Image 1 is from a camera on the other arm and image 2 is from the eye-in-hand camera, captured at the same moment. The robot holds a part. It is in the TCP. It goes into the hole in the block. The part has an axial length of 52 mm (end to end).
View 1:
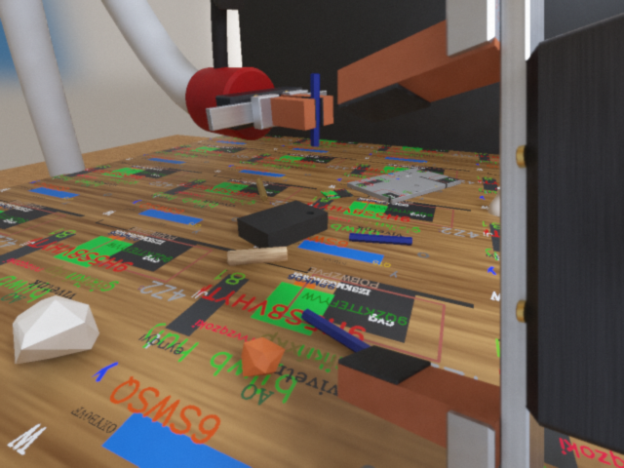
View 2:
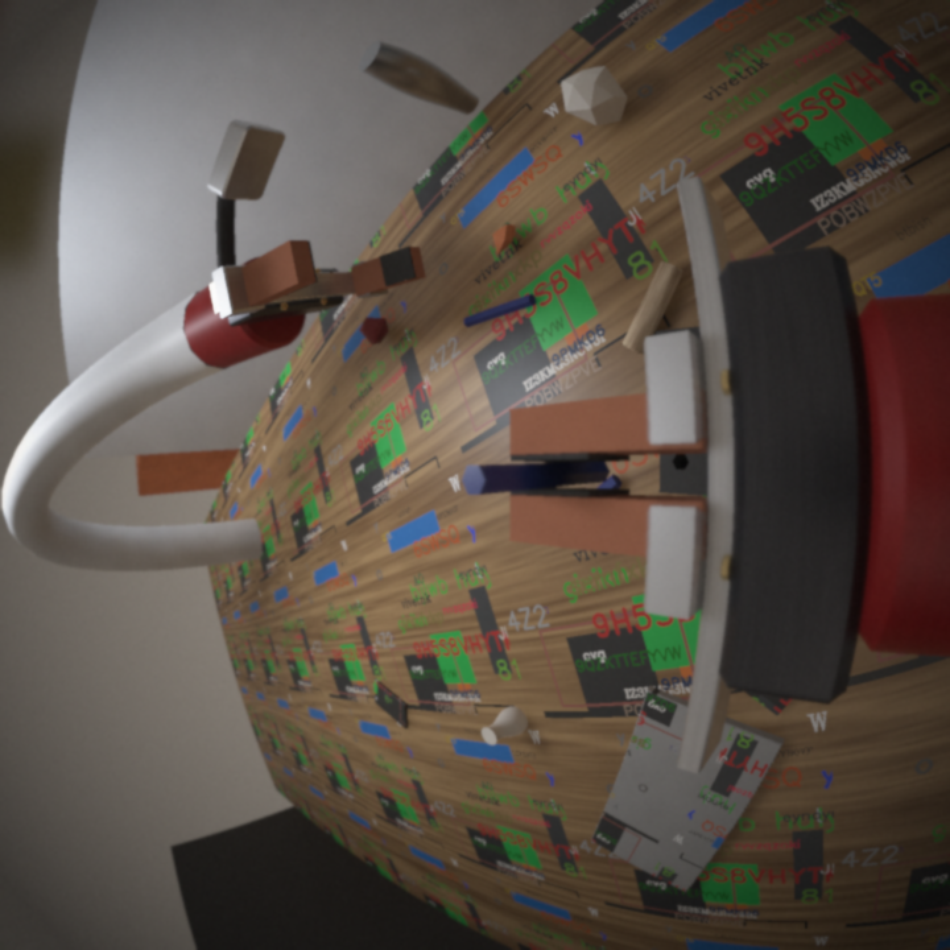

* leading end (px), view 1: (315, 145)
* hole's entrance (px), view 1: (310, 213)
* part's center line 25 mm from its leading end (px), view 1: (315, 113)
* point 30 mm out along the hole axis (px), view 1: (310, 180)
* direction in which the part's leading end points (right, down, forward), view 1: [0.00, 0.89, 0.46]
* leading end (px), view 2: (599, 471)
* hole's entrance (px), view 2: (680, 461)
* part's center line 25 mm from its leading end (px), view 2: (550, 474)
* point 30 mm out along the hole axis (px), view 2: (652, 466)
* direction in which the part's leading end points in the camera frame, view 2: [0.73, -0.04, 0.69]
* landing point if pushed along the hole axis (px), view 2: (670, 461)
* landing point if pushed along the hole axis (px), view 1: (314, 214)

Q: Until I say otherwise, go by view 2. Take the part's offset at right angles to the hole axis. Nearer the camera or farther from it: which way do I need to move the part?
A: Nearer the camera.

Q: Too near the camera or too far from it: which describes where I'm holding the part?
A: Too far from it.

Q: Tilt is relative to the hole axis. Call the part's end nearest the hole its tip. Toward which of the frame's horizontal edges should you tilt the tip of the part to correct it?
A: Toward the top edge

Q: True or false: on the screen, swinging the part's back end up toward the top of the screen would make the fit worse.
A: True

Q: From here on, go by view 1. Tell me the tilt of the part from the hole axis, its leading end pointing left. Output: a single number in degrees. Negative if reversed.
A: -1

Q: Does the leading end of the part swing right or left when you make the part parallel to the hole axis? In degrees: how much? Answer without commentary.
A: 1° left
